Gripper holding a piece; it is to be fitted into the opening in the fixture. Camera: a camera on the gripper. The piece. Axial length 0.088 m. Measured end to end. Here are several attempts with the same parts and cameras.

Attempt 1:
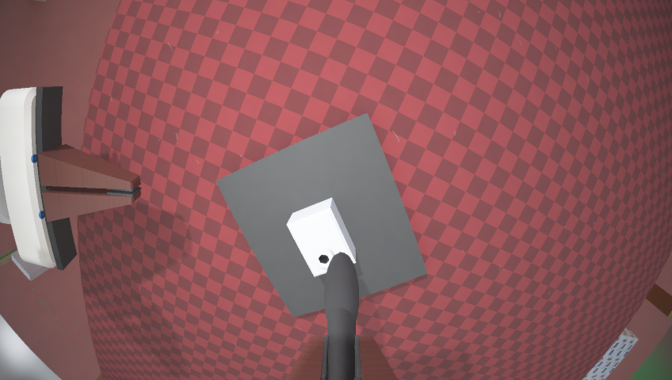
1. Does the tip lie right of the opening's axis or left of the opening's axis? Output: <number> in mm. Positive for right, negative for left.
9
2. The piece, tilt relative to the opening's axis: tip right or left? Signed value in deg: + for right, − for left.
-1
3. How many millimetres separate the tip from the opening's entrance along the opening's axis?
2 mm

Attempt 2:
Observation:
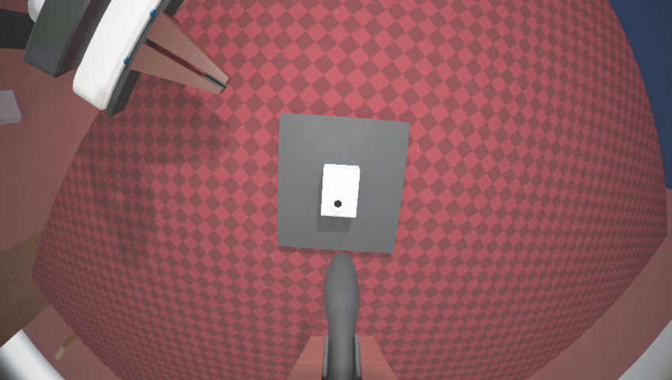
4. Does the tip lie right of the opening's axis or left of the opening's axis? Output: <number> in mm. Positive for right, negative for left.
2
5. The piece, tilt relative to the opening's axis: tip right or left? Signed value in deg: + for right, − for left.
0
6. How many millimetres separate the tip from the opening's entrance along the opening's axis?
60 mm

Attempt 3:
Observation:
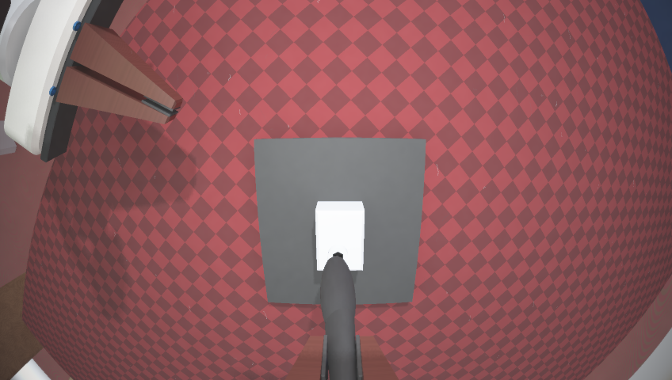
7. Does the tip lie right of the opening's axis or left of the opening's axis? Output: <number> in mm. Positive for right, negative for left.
-1
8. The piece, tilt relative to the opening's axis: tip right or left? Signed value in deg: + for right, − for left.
-2
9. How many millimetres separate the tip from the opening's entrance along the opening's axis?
2 mm

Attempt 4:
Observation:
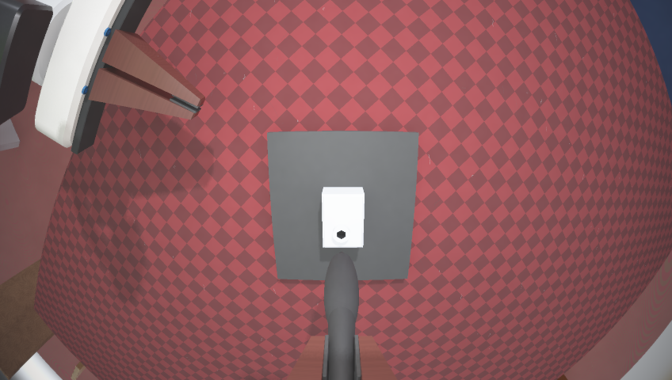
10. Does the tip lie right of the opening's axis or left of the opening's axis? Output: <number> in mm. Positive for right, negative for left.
0
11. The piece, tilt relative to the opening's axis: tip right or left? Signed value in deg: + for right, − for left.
0
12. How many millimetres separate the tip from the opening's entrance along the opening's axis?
28 mm

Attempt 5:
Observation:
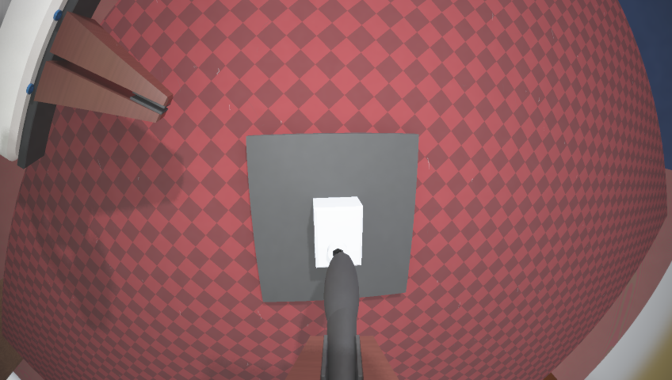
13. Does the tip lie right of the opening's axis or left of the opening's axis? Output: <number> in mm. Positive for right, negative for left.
1
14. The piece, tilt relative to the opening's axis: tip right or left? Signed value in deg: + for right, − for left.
7
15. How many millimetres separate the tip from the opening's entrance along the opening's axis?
3 mm

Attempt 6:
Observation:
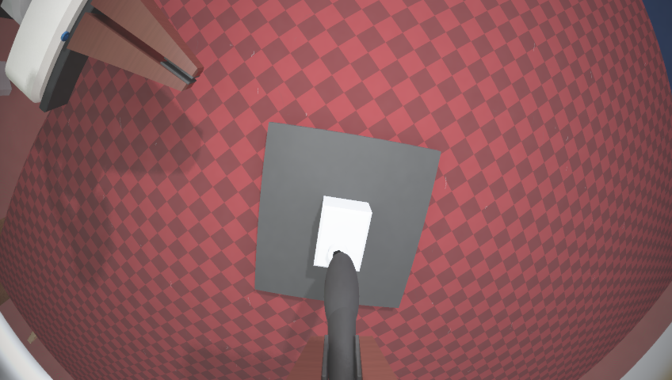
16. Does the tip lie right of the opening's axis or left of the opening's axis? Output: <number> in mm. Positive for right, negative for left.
2
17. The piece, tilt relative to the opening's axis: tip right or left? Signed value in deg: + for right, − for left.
1
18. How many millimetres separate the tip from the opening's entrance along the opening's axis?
1 mm

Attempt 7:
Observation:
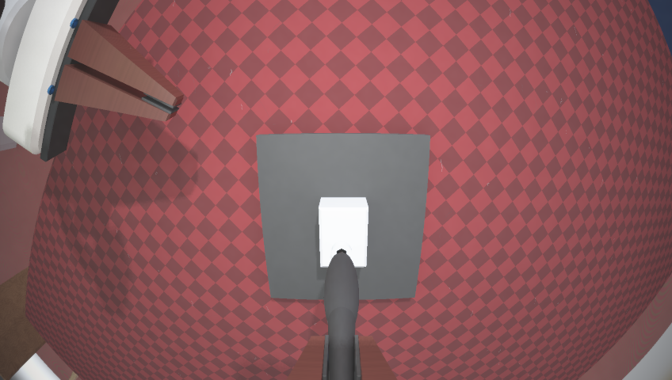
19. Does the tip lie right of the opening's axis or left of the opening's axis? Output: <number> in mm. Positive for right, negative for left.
0
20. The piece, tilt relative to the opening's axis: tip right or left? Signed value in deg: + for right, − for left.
0
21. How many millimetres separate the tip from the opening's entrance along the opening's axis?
2 mm

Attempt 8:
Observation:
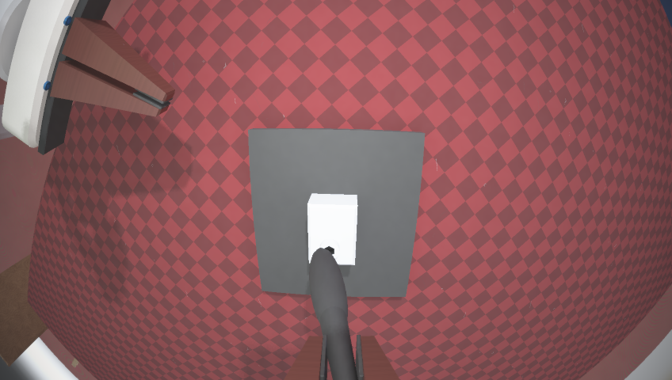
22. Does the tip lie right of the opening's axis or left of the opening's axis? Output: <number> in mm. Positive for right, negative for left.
-4
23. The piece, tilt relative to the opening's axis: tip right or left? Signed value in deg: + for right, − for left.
-10
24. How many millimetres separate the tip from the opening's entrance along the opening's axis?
3 mm
